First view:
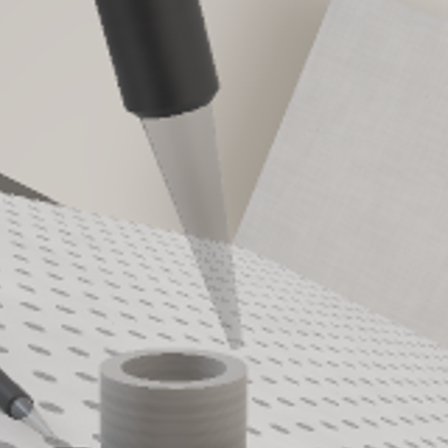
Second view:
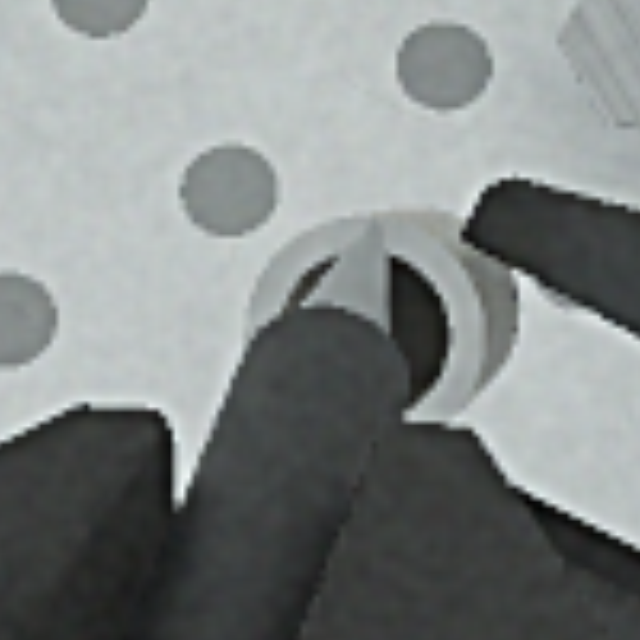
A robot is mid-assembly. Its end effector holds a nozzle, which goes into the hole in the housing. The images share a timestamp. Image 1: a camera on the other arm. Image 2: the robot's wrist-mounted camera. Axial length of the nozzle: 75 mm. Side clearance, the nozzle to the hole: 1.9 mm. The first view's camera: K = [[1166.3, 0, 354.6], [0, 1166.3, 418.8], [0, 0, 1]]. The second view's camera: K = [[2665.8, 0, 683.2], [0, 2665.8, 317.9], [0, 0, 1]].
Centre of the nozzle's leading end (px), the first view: (237, 346)
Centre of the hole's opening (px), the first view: (174, 367)
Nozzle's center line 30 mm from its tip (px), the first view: (161, 55)
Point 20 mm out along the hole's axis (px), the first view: (175, 169)
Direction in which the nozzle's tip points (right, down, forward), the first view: [0.19, 0.87, 0.46]
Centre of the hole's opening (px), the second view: (364, 336)
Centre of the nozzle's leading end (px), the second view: (373, 232)
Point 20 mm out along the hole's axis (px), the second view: (314, 360)
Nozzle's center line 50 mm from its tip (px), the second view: (259, 584)
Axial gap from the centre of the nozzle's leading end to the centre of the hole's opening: 2 mm
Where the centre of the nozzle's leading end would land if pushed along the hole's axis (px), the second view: (377, 231)
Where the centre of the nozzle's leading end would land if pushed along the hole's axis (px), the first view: (236, 363)
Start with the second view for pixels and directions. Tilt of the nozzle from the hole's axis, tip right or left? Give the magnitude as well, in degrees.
Left, 1°
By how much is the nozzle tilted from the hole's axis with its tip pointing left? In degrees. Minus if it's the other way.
1
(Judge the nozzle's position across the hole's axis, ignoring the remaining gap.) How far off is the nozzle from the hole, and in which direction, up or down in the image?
7 mm up
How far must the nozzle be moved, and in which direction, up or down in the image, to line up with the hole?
7 mm down
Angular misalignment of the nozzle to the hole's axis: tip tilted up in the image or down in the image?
Up
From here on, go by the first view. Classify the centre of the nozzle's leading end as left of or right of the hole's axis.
Right
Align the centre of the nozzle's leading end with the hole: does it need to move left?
Yes
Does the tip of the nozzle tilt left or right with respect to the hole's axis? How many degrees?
Right, 15°
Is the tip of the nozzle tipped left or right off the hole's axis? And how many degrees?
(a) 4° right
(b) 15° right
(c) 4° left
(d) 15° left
b
